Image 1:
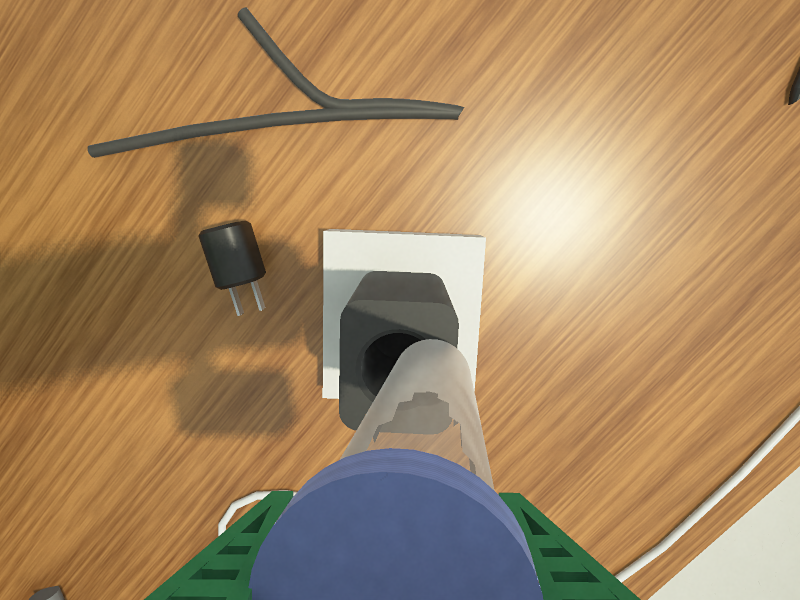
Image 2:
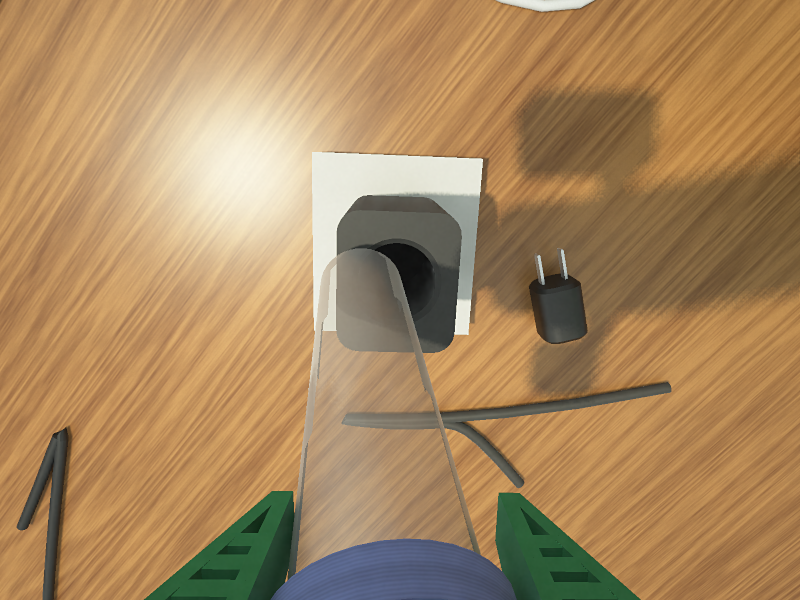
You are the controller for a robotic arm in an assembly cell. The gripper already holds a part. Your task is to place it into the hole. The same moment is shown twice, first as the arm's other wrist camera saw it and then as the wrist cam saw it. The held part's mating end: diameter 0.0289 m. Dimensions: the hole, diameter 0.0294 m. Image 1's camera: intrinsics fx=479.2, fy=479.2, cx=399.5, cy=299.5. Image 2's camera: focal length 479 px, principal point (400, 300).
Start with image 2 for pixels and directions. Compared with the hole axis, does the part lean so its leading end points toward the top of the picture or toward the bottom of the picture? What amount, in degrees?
8° up
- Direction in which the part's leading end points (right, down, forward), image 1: [0.10, -0.06, 0.99]
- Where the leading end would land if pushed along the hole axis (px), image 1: (431, 372)

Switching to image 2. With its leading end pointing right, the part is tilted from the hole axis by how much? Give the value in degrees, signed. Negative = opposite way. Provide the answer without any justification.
-5

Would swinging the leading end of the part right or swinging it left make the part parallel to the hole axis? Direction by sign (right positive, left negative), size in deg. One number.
+5
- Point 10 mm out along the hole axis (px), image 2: (397, 290)
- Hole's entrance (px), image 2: (396, 283)
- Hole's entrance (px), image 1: (398, 370)
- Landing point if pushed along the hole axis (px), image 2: (361, 282)
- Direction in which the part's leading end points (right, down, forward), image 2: [-0.11, -0.41, 0.90]
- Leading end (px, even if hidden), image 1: (432, 376)
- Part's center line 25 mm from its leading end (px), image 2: (363, 316)
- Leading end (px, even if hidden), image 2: (361, 285)
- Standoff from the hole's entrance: 5.0 mm

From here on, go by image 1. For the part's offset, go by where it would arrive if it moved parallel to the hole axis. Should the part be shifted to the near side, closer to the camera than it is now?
Yes

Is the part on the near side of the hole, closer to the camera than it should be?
No
